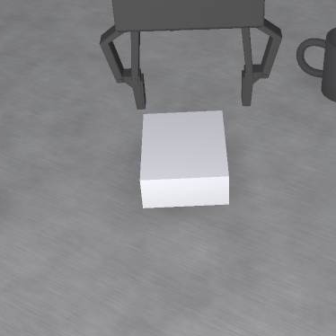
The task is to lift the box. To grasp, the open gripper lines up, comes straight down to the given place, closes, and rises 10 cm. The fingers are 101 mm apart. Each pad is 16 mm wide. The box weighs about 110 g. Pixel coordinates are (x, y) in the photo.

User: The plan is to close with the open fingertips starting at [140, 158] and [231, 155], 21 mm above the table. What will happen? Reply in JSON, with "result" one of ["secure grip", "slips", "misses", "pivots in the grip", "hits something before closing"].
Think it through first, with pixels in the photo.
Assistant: Way in: clear.
The fingers overlap it by 18 mm from their tips.
Width at the pads: 91 mm
Once gripped, the pads press on it head-on.
Weight: about 110 g
Center of mass: [184, 157], 2 mm horizontally from the middle of where it's gripped
The pads can hold that.
Answer: {"result": "secure grip"}
